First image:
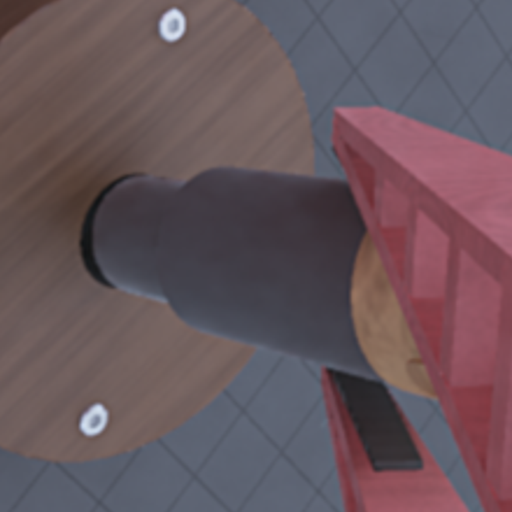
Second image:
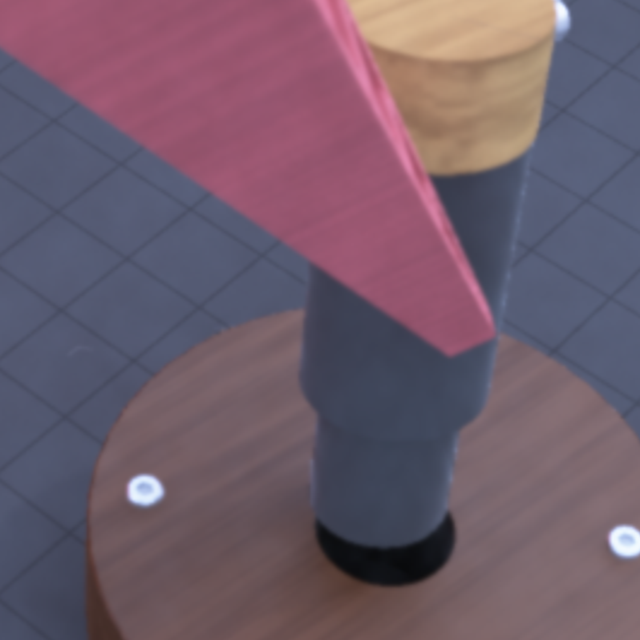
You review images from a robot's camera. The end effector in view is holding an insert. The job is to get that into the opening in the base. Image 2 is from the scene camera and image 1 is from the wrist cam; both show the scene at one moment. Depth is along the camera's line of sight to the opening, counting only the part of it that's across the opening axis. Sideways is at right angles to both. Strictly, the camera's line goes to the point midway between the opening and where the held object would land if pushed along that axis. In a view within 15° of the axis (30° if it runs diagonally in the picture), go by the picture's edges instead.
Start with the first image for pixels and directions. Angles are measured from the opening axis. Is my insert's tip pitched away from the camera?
Yes.

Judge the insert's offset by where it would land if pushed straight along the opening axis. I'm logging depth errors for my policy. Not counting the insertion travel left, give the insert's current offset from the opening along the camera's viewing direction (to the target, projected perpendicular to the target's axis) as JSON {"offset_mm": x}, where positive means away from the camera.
{"offset_mm": -1.9}

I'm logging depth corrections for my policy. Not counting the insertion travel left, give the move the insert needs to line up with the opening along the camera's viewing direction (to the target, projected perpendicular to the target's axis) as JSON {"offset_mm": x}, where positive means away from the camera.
{"offset_mm": 1.9}

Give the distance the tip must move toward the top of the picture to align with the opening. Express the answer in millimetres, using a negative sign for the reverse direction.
-0.3
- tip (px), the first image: [138, 233]
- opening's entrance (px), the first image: [129, 231]
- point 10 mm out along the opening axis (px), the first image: [166, 250]
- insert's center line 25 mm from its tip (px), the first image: [241, 253]
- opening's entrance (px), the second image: [385, 529]
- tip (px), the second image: [377, 502]
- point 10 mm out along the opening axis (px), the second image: [394, 484]
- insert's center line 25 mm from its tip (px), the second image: [396, 354]
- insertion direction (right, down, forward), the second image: [-0.01, 0.58, 0.82]
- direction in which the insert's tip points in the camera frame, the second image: [0.00, 0.73, 0.69]
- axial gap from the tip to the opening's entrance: 4.5 mm
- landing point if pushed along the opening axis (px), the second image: [373, 522]
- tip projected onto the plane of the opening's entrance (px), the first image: [122, 225]

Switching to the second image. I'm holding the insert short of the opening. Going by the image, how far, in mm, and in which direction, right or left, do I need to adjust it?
1.8 mm, right

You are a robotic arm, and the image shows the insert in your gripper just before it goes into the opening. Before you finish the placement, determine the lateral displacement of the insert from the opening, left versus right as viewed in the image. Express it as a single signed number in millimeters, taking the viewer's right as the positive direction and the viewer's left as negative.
-1.8 mm

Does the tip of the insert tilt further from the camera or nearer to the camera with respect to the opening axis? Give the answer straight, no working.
nearer

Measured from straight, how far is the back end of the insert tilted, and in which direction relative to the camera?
11°, away from the camera
